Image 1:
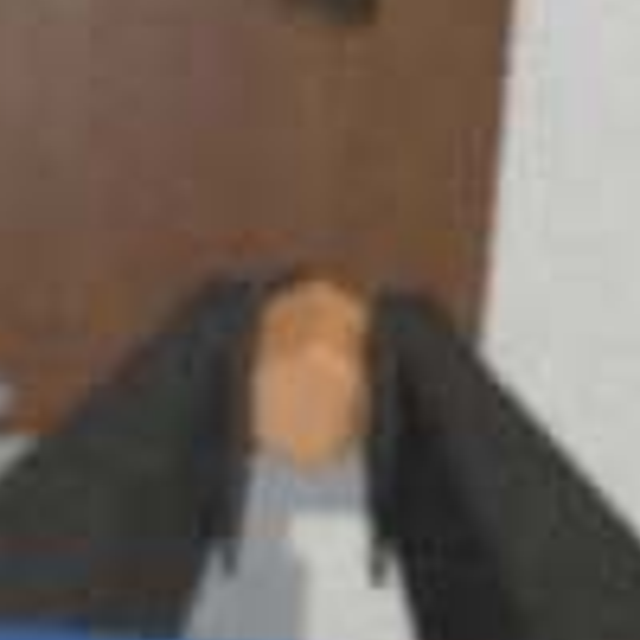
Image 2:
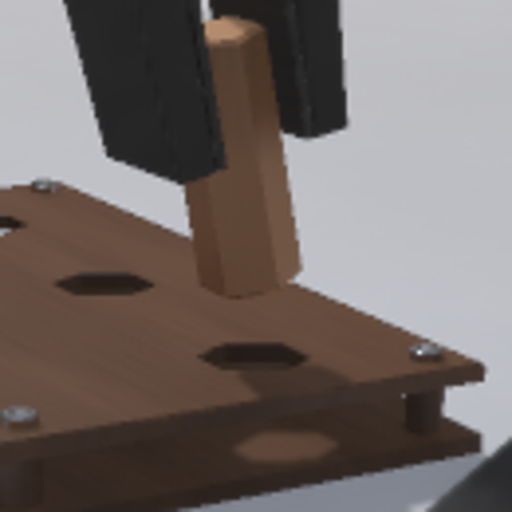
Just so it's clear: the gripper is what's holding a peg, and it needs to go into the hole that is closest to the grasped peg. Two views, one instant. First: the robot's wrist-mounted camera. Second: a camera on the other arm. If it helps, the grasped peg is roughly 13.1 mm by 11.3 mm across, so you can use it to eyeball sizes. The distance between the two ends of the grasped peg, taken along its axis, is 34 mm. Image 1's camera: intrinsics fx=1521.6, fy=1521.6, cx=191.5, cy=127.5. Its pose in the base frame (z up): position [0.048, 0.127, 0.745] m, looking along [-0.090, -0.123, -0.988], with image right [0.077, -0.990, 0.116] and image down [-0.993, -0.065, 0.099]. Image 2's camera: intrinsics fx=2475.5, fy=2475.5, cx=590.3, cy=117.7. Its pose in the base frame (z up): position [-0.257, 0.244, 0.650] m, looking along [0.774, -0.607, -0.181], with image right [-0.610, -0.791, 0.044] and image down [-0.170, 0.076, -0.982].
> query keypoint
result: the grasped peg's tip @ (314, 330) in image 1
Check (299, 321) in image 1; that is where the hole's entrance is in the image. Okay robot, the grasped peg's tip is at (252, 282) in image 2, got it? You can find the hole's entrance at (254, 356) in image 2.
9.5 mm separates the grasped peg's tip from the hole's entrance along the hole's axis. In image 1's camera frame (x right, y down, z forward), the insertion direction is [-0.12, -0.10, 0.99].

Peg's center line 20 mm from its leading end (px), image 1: (312, 374)
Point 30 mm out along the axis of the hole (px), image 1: (351, 385)
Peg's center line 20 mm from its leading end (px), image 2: (227, 134)
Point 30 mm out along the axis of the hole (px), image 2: (259, 125)
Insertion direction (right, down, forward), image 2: [-0.04, 0.98, 0.18]
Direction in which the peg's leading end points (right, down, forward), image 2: [0.11, 0.94, 0.32]
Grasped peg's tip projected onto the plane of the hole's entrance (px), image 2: (250, 354)
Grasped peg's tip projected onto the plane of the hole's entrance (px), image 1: (300, 313)
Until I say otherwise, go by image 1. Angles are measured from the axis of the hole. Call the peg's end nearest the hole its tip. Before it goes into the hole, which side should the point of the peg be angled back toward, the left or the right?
It should be angled back toward the left.
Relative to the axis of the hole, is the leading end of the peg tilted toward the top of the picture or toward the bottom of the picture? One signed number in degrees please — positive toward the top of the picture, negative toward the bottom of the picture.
0
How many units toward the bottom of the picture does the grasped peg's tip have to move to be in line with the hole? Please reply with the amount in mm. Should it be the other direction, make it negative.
+1.1
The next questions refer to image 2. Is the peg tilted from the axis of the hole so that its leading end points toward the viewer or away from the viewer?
Away
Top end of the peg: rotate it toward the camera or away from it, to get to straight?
Away
